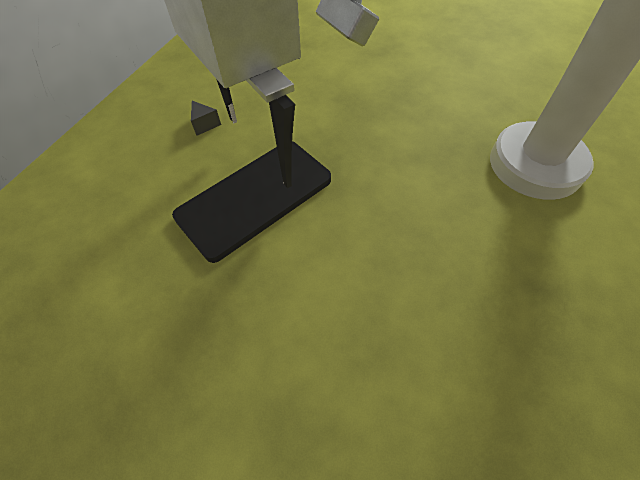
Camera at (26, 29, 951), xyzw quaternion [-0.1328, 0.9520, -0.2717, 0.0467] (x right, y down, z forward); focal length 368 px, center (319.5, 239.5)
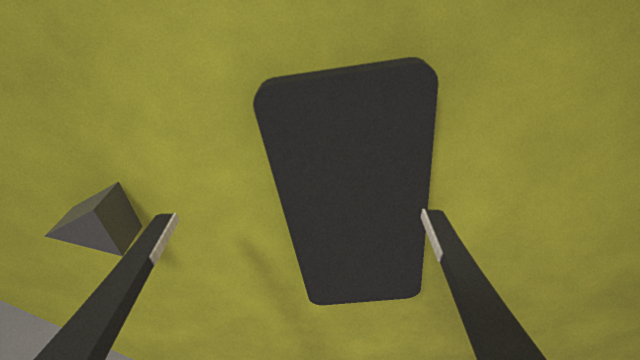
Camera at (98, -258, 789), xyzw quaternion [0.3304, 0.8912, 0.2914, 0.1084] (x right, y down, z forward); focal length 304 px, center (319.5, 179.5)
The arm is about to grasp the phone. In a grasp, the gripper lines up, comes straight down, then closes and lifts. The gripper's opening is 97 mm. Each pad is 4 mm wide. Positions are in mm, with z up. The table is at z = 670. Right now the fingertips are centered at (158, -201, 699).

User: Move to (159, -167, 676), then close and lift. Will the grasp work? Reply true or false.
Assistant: true

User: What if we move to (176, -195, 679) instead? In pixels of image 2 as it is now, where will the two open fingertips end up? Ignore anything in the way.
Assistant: (183, 213) and (383, 210)
